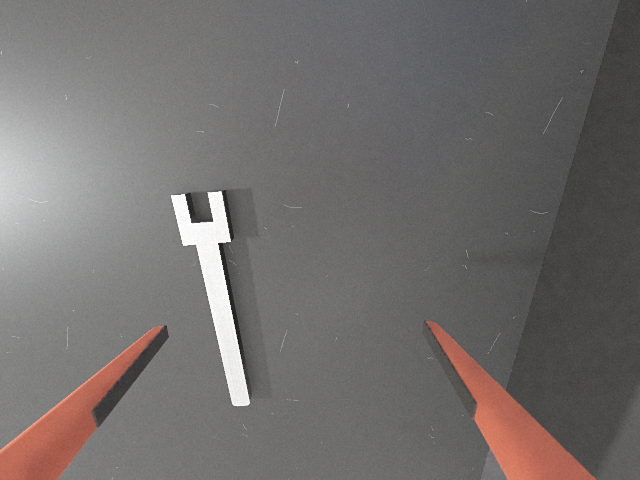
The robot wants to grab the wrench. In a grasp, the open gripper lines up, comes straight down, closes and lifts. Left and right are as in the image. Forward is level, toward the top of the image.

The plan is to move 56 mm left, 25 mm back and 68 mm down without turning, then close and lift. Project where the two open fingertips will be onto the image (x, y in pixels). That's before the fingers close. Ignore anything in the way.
(141, 301) and (301, 298)

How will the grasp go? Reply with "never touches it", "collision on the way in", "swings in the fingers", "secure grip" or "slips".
secure grip
